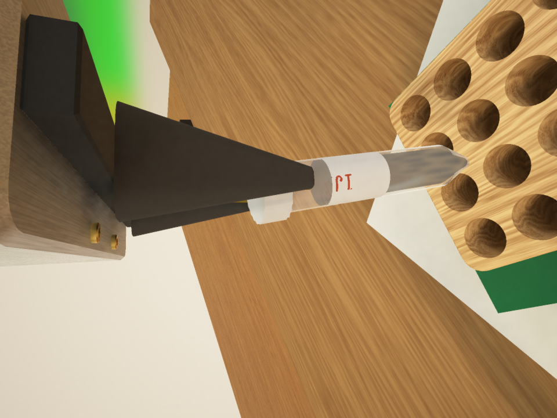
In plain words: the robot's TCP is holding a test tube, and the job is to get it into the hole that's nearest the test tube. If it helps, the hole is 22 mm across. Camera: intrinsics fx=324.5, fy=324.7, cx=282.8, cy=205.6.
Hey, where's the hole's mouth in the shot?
(505, 166)
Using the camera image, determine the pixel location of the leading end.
(464, 162)
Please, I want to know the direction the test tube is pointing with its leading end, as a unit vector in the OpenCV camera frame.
[0.92, -0.15, 0.35]
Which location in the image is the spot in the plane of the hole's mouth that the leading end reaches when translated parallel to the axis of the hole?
(502, 157)
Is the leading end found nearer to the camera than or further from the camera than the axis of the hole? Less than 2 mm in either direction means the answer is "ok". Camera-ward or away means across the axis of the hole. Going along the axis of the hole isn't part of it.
ok
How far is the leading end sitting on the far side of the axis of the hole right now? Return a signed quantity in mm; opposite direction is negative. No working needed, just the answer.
+1
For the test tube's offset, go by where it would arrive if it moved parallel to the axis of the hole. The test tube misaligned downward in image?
No
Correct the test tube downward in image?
Yes
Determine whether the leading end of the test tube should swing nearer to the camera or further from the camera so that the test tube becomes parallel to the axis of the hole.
further
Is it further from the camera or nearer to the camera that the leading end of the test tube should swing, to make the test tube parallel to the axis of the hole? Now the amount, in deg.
further, 8.5°
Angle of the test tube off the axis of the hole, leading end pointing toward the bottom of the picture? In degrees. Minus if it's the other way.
-1.0
